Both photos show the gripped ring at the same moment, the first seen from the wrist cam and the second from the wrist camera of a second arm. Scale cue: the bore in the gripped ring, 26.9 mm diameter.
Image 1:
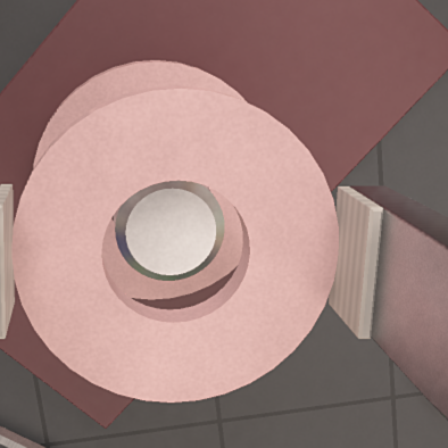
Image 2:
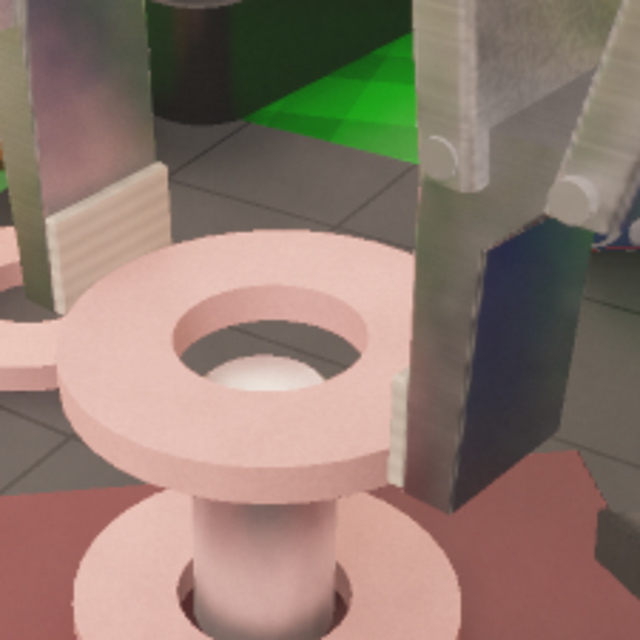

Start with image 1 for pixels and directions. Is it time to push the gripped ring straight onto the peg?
Yes. It's lined up and straight, so guide it straight on.
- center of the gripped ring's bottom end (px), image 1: (172, 243)
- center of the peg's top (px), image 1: (171, 232)
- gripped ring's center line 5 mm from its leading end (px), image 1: (175, 251)
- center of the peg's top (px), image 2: (263, 389)
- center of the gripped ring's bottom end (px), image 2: (269, 371)
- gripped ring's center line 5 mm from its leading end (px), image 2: (269, 341)
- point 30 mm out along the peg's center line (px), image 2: (263, 200)
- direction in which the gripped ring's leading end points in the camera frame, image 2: [0.10, 0.82, 0.56]
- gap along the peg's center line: 0.2 cm
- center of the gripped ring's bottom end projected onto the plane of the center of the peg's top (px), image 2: (269, 385)
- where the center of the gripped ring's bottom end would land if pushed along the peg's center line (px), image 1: (170, 239)
